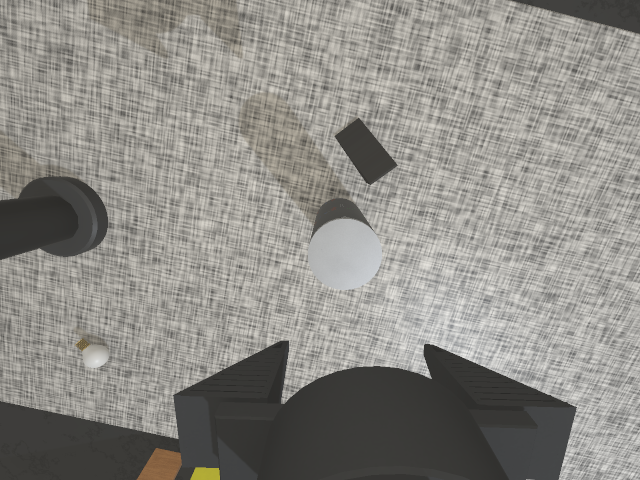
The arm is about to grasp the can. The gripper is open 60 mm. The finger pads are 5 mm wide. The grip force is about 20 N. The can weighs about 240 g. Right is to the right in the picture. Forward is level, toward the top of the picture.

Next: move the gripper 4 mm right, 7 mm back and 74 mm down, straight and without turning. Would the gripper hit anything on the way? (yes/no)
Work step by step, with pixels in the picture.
Path of the gripper's tip: [355, 347] to [352, 293]
Height above the table: 222 mm to 148 mm
Nothing is in the way.
Answer: no

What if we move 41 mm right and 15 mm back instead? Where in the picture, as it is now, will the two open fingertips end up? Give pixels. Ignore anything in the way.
[378, 375] and [512, 379]

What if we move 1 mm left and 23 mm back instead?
[288, 389] and [417, 393]

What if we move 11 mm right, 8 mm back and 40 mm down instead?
[317, 318] and [421, 320]

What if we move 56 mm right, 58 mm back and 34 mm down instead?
[391, 400] and [493, 403]

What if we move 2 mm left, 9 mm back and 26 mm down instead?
[291, 332] and [403, 335]

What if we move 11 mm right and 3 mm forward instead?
[313, 340] and [449, 343]

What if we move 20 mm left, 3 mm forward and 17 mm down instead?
[254, 320] and [374, 323]

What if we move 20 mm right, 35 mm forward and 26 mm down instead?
[333, 255] and [454, 257]
